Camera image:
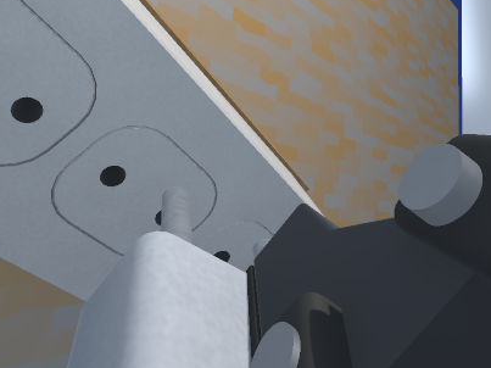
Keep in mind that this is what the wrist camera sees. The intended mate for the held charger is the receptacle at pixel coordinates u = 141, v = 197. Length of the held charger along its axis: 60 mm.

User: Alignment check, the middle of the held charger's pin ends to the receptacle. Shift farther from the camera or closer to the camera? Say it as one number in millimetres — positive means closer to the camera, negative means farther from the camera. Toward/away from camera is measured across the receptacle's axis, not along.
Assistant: -13

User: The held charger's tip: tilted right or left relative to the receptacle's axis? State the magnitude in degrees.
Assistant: Right, 9°

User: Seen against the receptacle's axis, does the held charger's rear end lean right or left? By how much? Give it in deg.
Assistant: Left, 9°

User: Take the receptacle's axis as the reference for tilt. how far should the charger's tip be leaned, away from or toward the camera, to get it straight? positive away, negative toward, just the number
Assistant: -8°

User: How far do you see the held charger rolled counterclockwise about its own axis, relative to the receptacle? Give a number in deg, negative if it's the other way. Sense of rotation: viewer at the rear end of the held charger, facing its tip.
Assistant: 14

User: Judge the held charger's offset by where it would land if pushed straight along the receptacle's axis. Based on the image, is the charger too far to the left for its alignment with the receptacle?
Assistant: No

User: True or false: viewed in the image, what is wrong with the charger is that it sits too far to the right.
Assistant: True
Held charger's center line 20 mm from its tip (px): [242, 328]
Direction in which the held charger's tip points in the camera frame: [-0.15, -0.30, 0.94]
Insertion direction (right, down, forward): [-0.33, -0.38, 0.86]
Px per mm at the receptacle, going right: 4.4
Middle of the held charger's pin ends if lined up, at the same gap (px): [162, 304]
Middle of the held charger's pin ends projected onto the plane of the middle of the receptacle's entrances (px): [183, 135]
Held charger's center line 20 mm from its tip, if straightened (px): [270, 334]
